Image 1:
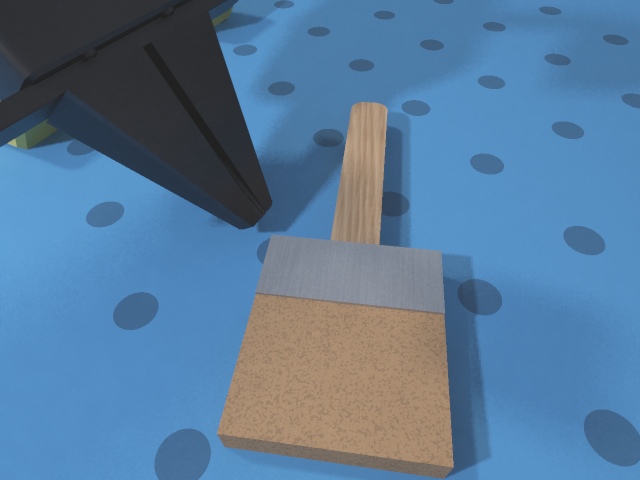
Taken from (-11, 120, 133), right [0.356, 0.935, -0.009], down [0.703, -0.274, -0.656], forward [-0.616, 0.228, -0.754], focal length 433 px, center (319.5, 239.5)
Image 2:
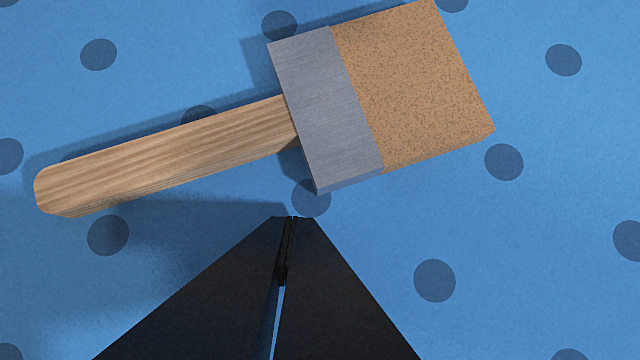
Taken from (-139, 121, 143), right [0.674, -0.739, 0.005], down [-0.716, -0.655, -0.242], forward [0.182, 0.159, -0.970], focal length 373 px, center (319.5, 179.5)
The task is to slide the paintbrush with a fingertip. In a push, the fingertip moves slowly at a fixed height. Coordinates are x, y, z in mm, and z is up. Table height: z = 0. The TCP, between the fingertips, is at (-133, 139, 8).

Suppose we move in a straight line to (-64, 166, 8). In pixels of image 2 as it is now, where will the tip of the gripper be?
(360, 54)

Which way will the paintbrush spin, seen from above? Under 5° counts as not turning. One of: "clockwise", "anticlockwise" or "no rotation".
anticlockwise
